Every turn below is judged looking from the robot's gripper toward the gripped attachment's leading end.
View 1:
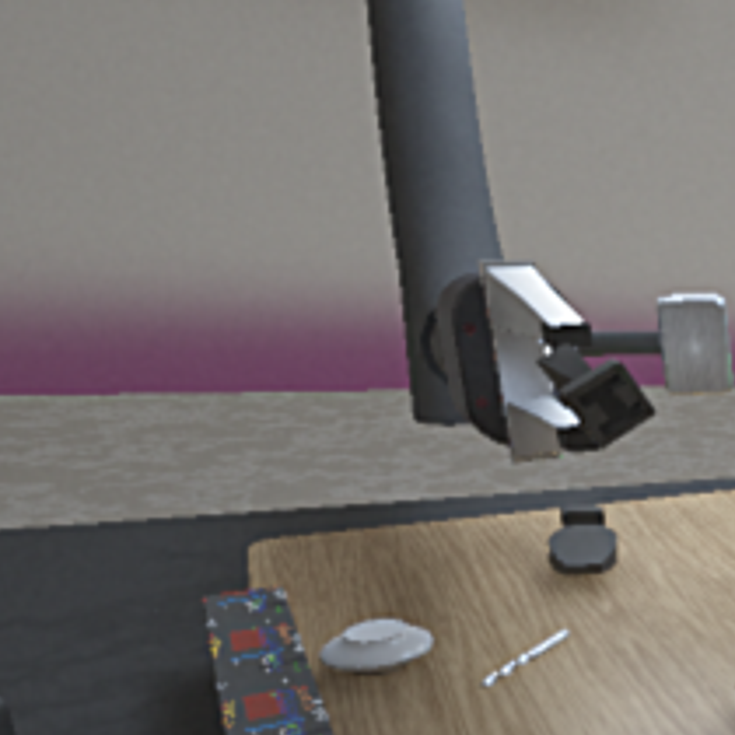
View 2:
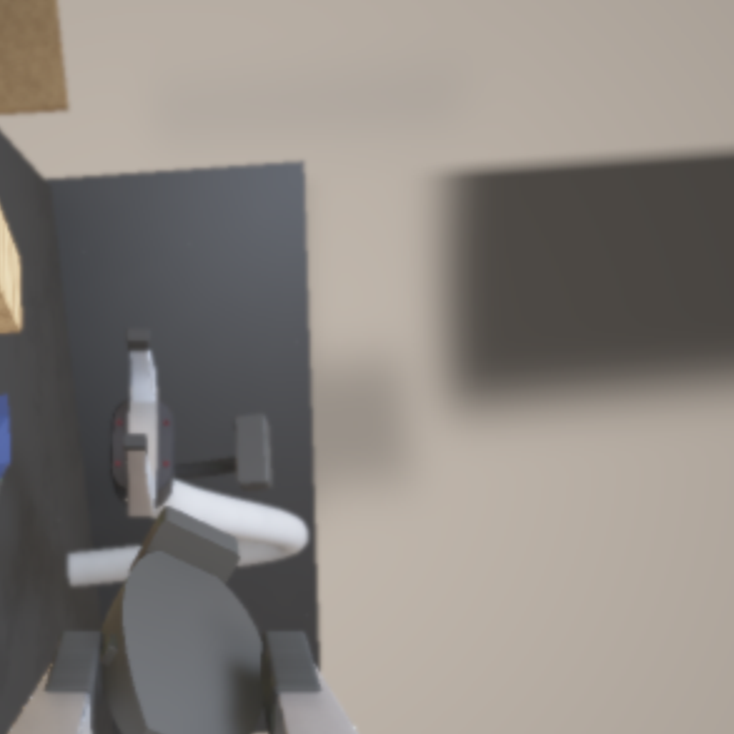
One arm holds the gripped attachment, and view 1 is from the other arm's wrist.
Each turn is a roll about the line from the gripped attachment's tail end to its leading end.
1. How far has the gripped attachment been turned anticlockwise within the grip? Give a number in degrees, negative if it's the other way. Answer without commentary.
-27
